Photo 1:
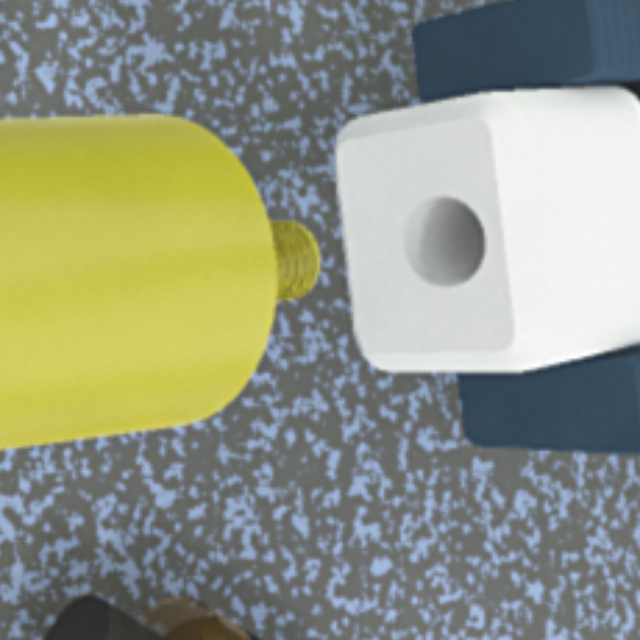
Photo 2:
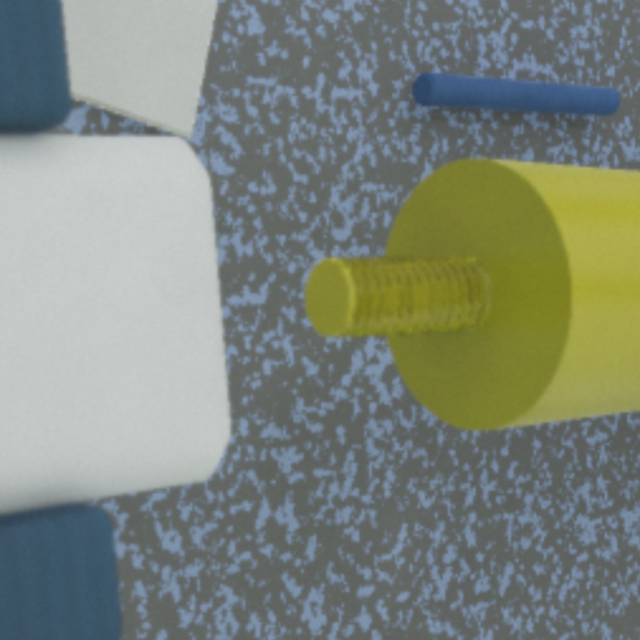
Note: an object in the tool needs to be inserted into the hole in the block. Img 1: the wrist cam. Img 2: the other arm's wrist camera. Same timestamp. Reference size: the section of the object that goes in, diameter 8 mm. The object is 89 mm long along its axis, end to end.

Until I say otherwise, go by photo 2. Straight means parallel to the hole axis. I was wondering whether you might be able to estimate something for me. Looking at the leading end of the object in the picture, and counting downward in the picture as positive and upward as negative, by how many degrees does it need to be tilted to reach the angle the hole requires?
+3°
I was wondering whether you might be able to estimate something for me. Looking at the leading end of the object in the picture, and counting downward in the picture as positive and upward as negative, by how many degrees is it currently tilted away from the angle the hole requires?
-3°
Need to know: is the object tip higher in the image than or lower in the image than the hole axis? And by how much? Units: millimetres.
0 mm
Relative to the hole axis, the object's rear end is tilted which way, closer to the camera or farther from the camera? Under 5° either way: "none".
none
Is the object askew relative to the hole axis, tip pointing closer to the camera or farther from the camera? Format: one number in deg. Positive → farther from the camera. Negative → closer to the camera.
+1
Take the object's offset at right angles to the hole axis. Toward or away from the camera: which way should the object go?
Toward the camera
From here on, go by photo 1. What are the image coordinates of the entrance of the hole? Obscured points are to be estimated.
(443, 241)
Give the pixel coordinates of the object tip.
(288, 259)
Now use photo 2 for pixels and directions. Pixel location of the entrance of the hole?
(178, 305)
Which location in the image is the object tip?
(326, 297)
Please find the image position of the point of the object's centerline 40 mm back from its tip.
(613, 291)
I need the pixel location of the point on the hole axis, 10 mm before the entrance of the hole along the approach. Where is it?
(274, 298)
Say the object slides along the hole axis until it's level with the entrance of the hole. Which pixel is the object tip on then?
(157, 311)
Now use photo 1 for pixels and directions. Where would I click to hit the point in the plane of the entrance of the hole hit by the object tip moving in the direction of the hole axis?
(410, 242)
